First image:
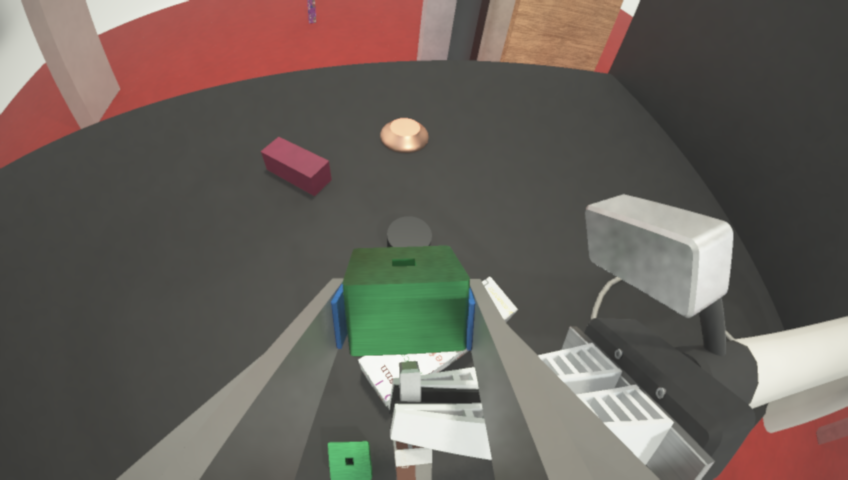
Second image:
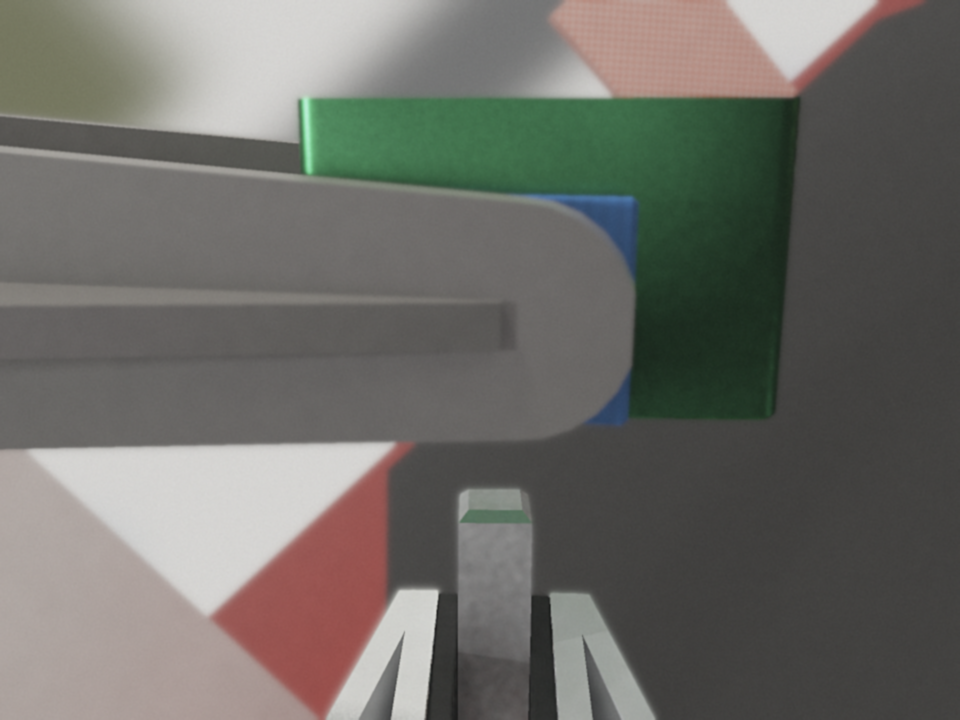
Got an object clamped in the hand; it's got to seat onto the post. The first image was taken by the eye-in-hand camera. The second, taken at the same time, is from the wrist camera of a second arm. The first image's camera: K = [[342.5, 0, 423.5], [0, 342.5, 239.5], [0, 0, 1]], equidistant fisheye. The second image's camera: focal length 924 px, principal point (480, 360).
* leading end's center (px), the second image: (537, 360)
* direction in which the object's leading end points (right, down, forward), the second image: [0.00, 0.97, 0.25]
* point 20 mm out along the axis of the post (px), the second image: (497, 282)
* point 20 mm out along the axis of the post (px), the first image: (407, 312)
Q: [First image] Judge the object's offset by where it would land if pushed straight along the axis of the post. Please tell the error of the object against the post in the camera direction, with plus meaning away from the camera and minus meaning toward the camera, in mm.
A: +3.6 mm
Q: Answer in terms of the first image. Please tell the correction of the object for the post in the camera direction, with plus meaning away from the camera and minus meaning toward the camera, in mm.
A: -3.6 mm
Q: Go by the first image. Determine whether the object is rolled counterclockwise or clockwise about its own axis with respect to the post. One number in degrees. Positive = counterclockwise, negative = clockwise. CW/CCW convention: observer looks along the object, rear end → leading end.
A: -3
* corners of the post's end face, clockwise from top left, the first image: (401, 361), (415, 360), (417, 368), (402, 369)
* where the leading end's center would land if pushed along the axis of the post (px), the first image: (406, 359)
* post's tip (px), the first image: (409, 365)
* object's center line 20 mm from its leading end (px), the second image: (541, 127)
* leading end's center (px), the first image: (405, 326)
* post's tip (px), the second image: (494, 499)
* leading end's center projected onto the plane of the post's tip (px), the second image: (534, 497)
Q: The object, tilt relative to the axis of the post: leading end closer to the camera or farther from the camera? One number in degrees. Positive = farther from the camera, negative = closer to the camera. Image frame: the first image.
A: 0
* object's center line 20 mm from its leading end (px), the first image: (404, 268)
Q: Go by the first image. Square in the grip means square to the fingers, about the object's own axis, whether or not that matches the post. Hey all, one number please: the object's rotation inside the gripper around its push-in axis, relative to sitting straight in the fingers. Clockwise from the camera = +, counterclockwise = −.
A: -6°
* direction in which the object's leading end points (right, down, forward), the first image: [0.00, 0.97, 0.26]
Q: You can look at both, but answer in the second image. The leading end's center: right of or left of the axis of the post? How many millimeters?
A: right, 3.7 mm
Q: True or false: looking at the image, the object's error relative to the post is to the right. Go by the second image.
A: True
